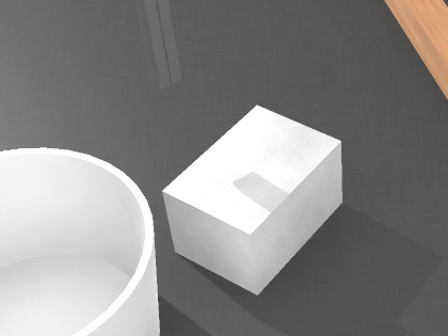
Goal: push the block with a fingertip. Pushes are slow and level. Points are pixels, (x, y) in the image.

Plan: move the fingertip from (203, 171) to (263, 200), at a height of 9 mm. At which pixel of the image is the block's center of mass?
(257, 196)

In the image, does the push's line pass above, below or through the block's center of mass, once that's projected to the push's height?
Above it

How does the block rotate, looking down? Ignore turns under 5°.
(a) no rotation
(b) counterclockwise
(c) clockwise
c
